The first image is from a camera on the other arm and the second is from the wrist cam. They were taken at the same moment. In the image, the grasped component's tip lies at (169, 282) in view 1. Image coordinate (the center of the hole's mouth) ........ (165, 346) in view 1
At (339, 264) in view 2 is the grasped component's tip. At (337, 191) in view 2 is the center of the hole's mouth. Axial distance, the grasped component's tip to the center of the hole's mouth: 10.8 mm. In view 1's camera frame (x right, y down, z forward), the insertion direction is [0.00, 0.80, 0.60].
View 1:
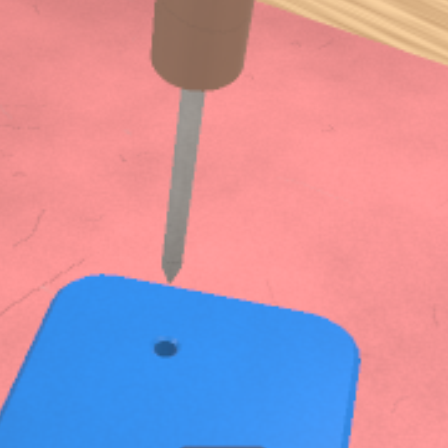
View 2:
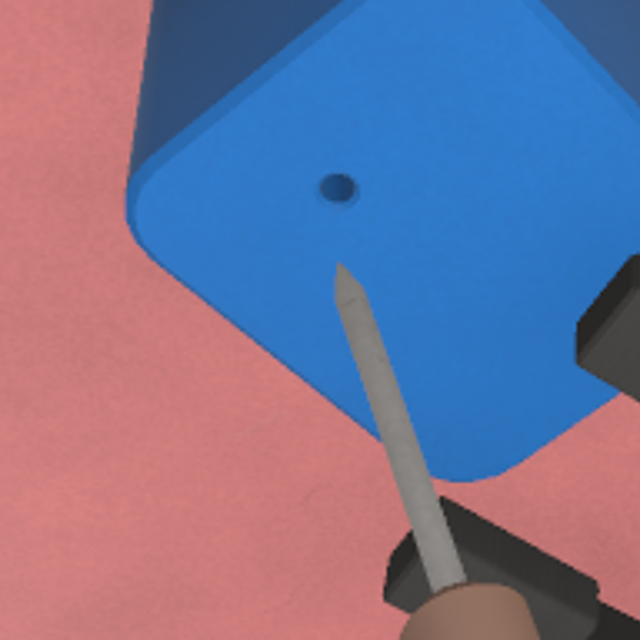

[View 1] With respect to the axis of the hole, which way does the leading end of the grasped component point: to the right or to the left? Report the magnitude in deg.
2.0° left

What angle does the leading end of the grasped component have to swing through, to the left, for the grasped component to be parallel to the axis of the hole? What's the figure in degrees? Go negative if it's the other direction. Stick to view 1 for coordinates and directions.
-2.0

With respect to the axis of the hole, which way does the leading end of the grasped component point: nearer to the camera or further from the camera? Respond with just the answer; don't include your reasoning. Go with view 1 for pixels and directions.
Further

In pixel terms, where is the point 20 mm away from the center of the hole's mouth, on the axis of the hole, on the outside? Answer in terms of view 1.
(173, 223)

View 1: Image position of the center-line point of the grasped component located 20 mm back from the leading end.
(182, 176)

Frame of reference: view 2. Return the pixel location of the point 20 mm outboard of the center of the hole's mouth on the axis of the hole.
(340, 333)

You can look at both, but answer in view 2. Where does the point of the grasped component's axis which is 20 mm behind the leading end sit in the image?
(399, 440)

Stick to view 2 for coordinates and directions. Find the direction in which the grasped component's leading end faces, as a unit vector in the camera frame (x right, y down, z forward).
[-0.35, -0.68, 0.64]

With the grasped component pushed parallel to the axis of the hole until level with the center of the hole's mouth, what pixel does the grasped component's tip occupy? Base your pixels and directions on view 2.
(337, 191)

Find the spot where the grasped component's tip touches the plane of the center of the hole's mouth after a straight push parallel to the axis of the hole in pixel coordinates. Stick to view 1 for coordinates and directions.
(165, 346)

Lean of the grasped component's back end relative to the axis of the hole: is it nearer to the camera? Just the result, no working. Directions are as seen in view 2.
No
